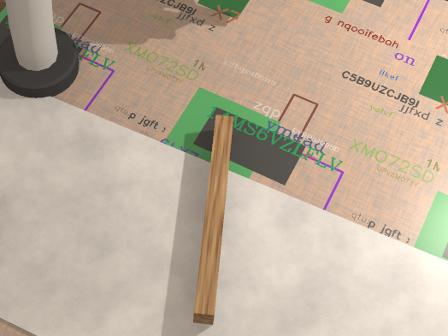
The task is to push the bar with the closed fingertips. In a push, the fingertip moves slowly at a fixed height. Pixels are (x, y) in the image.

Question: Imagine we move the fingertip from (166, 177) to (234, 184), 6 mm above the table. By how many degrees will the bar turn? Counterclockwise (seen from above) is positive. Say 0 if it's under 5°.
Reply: -17
